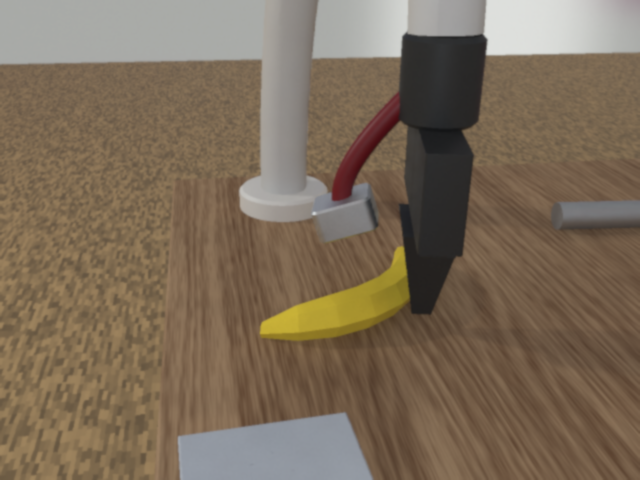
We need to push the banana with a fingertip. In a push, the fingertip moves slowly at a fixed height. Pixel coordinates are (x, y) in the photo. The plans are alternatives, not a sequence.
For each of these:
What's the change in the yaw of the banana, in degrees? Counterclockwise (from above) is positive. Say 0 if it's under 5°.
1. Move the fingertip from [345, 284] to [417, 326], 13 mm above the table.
32
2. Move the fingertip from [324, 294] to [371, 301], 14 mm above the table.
15
